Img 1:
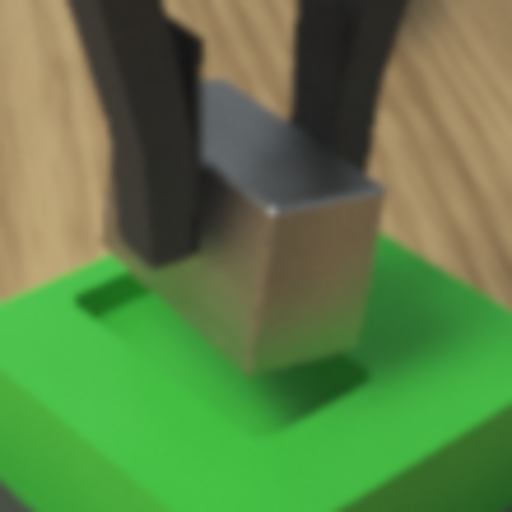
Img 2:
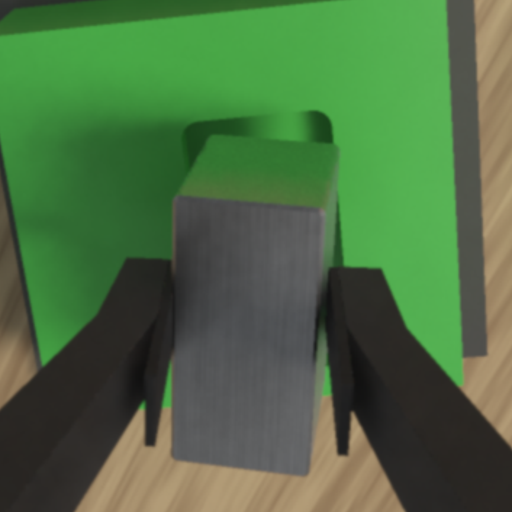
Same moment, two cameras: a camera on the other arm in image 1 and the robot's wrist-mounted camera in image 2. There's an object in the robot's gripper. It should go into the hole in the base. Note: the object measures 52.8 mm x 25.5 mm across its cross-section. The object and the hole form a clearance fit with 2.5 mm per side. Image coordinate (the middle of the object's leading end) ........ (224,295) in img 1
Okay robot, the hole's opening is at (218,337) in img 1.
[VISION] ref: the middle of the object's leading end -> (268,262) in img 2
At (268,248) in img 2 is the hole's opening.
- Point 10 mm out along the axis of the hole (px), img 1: (219,295)
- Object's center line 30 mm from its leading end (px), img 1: (243,153)
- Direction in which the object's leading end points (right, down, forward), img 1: [-0.08, 0.87, 0.49]
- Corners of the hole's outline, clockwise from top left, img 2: (179,123), (331,108), (352,364), (212,375)
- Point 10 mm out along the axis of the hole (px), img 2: (268,267)
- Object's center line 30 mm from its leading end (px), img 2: (245,335)
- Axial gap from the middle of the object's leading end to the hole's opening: 1.07 cm
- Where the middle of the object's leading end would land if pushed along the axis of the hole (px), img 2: (268,242)
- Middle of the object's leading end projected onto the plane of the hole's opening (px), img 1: (222,340)
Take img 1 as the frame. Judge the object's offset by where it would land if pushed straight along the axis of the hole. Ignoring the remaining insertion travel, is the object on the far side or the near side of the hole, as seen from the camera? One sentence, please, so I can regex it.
It is on the near side.
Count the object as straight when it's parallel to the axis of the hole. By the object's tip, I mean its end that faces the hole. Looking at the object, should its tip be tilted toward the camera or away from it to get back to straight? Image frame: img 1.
away
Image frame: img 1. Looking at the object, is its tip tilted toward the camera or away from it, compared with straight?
toward
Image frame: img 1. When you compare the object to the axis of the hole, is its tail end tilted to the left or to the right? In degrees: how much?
Right, 5 degrees
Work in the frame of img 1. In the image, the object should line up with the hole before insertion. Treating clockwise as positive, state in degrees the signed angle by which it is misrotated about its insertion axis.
+8°
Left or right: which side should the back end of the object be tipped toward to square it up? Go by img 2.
Right
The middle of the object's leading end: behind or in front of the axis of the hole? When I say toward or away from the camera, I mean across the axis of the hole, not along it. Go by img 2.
In front
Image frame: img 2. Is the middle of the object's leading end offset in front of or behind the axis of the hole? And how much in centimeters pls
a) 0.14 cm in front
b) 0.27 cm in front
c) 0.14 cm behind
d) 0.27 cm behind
a
